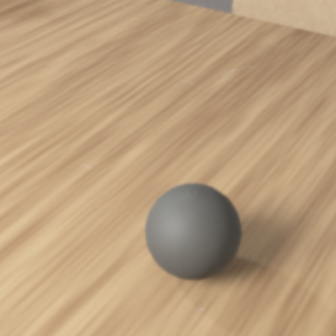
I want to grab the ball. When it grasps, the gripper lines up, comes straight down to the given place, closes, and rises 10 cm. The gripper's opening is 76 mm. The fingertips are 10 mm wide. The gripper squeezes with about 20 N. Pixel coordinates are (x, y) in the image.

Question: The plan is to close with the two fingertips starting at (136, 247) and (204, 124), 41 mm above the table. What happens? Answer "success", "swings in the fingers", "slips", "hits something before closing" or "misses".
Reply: misses
